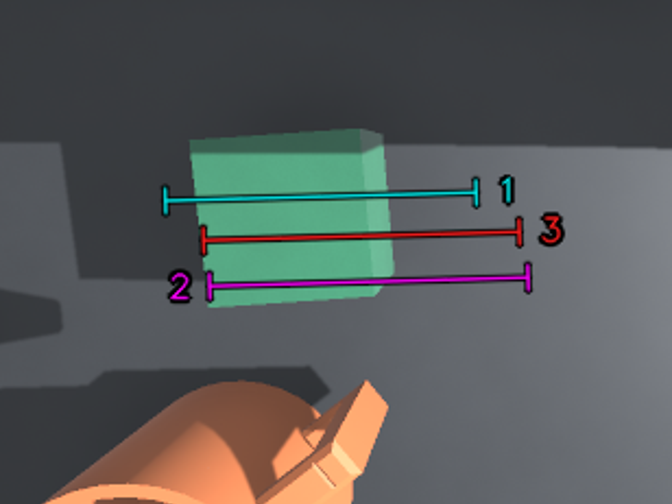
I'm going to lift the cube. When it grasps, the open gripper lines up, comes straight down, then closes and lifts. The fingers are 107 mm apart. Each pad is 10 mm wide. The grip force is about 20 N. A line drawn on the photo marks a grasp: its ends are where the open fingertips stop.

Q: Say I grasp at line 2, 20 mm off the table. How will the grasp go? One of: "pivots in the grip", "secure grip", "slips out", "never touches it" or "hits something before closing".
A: slips out
